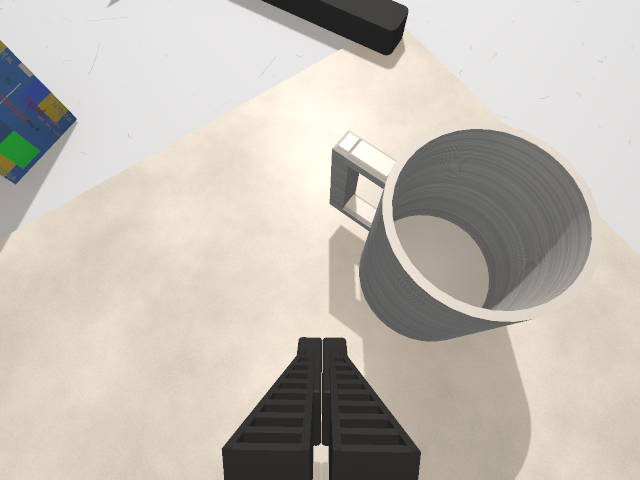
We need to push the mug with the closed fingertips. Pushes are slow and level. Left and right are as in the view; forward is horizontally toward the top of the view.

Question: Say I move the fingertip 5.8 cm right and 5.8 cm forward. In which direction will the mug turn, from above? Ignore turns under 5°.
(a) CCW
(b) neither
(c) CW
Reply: b

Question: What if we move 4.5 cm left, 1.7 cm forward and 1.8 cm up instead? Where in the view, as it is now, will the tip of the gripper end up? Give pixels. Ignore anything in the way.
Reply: (199, 311)

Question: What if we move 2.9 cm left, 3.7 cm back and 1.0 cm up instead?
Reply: (237, 473)

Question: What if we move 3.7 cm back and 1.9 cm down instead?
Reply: (322, 456)
